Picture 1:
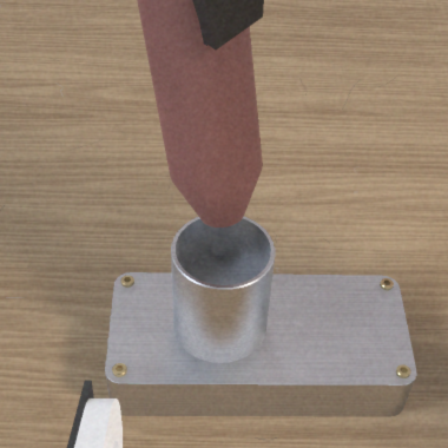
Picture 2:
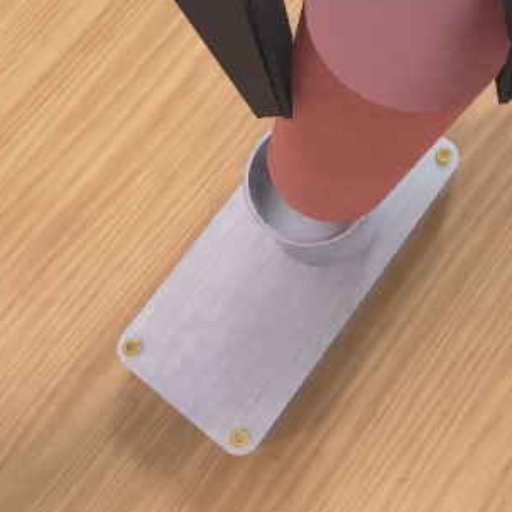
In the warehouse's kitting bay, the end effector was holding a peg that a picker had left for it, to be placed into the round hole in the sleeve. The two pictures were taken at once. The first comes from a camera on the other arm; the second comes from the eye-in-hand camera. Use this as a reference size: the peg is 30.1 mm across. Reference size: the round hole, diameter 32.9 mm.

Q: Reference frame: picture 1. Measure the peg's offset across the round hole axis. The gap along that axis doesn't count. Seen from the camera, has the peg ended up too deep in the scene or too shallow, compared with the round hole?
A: Too deep
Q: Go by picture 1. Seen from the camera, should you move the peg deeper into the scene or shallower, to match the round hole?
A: Shallower
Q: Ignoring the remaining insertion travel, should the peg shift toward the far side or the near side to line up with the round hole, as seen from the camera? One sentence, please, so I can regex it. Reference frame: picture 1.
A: It should shift toward the near side.
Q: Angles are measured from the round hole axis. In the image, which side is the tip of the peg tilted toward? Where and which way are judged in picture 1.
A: Right
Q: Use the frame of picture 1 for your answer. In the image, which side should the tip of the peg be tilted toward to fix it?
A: Left
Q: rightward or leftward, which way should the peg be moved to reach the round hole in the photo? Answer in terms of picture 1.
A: rightward
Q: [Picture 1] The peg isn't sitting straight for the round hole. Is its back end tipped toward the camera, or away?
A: Away
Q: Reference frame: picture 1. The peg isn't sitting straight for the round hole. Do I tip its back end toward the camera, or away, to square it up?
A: Toward
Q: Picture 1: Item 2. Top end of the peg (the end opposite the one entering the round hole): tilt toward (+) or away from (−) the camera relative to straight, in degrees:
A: -9.6°
